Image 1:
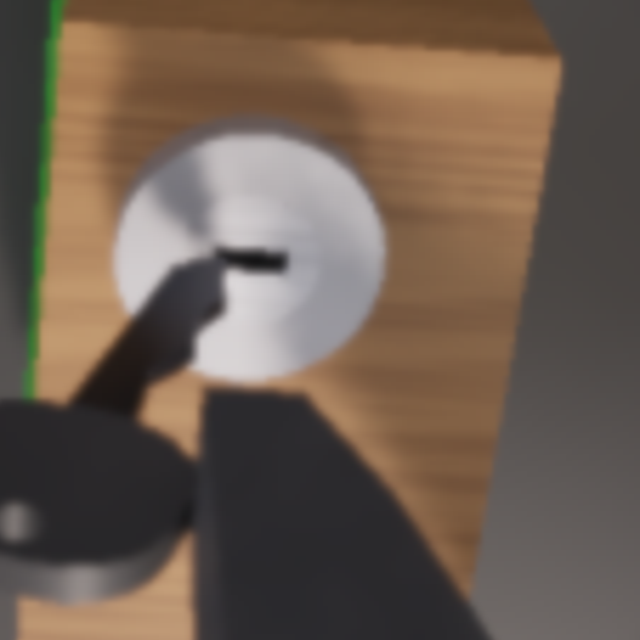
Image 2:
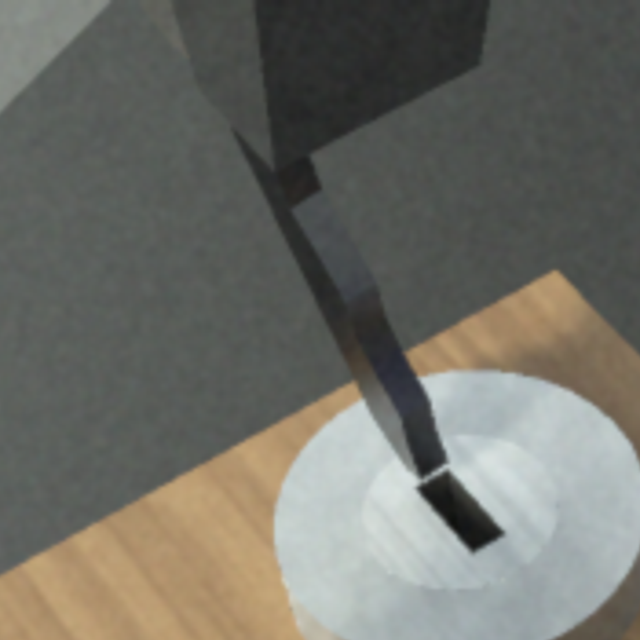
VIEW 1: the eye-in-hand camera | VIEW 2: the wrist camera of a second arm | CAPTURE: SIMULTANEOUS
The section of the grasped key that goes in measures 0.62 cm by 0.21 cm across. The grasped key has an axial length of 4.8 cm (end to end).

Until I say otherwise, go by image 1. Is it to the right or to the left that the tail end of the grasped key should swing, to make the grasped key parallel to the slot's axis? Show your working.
Leading end at (216, 267)
30 mm back along its center line: (89, 441)
If it were straight, that would be at (228, 430)
The difference has a component of 140.5 px to the left
At about 13.47 px/mm, that's 140.5 / 13.47 = 10.4 mm
Its tail end leans asin(10.4 / 30) = 20° that way, so its leading end points to the right
Answer: Right
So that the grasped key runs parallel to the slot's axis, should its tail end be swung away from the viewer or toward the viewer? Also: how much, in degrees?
2° toward
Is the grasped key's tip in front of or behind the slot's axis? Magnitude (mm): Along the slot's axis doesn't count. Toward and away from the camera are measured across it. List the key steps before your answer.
Image 1: leading end at (216, 267), slot at (249, 260)
Image 2: leading end at (428, 466), slot at (460, 511)
Let g be the gap along the axis, d the offset away from image 1's camera, and s the offset to the right in image 1
s ≈ -2.9 mm
In image 1 it looks 0.2 mm out along the axis: 0.4 g + 0.91 d + 0.02 s = 0.2
In image 2 it looks 3.0 mm out along the axis: 0.65 g - 0.45 d - 0.62 s = 3.0
Solving: g = 1.6 mm, d = -0.4 mm
Answer: 0.4 mm in front
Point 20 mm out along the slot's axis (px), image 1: (261, 362)
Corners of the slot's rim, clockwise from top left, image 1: (212, 244), (289, 249), (286, 276), (210, 271)
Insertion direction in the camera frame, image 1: [0.01, -0.42, 0.91]
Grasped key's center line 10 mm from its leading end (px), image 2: (364, 332)
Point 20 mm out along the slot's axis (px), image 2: (418, 271)
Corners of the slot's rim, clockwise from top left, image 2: (413, 488), (448, 468), (507, 534), (472, 555)
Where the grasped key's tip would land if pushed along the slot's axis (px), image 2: (431, 483)
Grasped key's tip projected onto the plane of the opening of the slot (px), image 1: (215, 259)
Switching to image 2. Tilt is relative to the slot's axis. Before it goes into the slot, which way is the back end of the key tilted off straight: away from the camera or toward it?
The back end is tilted 16° away from the camera.
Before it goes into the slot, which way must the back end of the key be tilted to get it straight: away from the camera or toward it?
The back end must be tilted 16° toward the camera.
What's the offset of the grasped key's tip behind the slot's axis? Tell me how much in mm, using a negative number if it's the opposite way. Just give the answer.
2.6
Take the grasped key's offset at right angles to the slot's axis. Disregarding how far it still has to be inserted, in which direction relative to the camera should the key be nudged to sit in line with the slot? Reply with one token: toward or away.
toward
